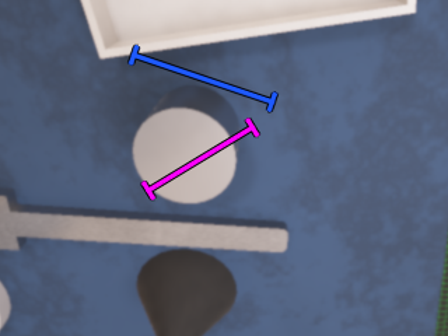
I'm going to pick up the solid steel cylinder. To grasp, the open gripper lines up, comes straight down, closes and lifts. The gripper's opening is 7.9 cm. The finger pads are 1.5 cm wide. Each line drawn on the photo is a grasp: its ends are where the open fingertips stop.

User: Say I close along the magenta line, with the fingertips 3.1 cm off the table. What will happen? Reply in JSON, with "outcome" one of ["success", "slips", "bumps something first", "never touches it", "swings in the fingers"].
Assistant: {"outcome": "success"}
